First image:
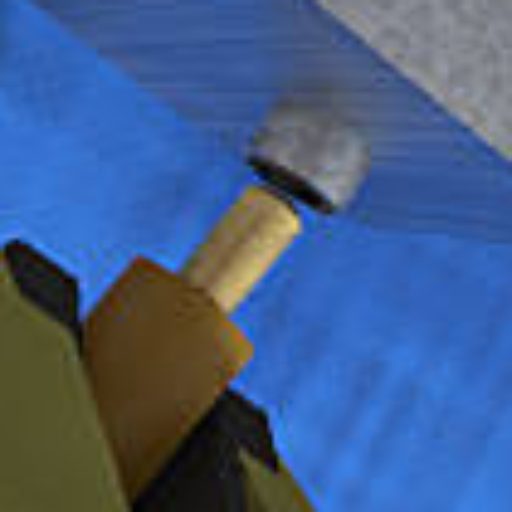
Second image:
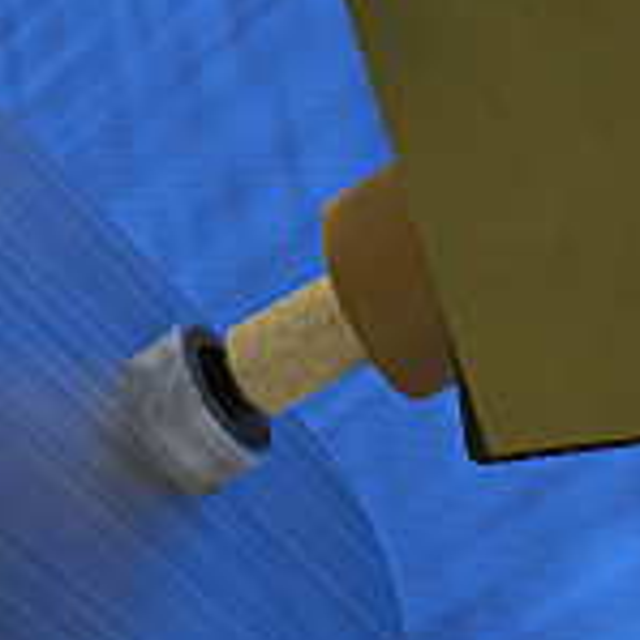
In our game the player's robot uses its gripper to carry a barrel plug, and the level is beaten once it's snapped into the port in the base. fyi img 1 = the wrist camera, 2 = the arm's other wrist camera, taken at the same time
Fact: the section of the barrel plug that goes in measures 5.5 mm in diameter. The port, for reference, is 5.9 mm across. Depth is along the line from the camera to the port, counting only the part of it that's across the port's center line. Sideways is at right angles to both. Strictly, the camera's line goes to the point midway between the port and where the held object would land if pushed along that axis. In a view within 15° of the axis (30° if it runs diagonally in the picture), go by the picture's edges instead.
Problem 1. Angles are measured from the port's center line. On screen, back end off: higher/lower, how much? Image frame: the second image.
Lower, 4°
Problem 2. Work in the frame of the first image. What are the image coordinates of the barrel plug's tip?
(280, 200)
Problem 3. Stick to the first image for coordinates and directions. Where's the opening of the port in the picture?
(290, 185)
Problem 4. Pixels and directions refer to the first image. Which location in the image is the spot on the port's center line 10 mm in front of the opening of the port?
(223, 290)
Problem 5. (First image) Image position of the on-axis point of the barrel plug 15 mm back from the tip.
(161, 345)
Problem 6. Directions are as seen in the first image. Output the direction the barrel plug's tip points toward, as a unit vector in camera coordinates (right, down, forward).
[0.63, -0.76, 0.16]
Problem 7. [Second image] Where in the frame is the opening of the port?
(228, 389)
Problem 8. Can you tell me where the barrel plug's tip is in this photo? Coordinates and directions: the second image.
(245, 376)
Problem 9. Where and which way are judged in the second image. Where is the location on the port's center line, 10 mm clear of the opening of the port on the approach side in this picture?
(351, 306)
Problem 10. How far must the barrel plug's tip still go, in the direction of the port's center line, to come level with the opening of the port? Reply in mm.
1.5 mm
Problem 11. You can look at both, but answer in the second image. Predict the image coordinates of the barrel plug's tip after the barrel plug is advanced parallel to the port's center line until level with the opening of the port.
(227, 388)
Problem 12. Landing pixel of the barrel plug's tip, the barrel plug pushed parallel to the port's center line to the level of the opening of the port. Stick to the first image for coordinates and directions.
(290, 184)
